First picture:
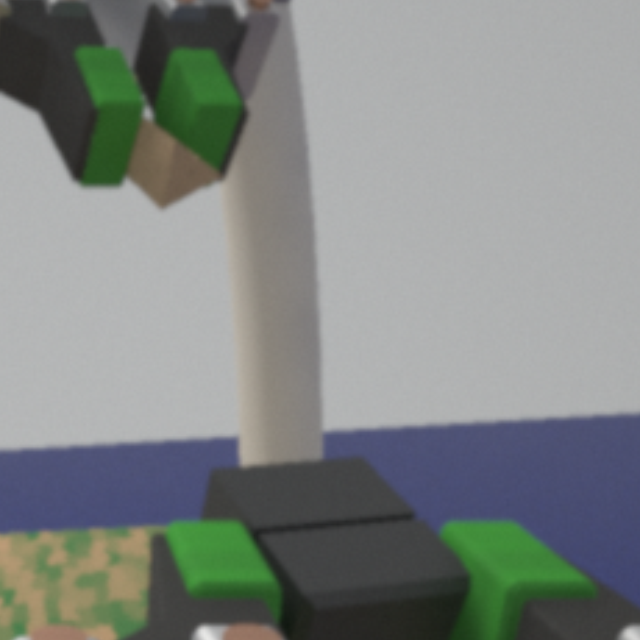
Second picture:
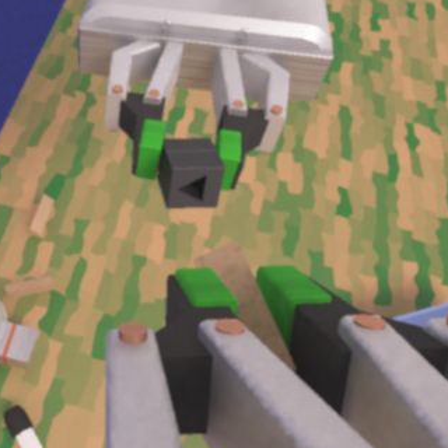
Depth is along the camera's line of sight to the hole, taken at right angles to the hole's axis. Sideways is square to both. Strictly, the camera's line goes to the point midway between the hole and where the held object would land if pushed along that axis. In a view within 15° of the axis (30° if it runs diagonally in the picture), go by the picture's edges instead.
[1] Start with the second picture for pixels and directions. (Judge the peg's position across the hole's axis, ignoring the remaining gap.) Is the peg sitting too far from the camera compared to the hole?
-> No
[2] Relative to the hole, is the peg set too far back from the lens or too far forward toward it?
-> Too far forward toward the lens, 23.9 mm.
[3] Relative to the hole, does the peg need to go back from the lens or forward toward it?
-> Back from the lens, 23.9 mm.
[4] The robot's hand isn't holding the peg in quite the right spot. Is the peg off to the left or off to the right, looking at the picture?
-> It's off to the left.
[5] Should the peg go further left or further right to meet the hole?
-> right
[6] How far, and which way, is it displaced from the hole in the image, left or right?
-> 1.0 mm left
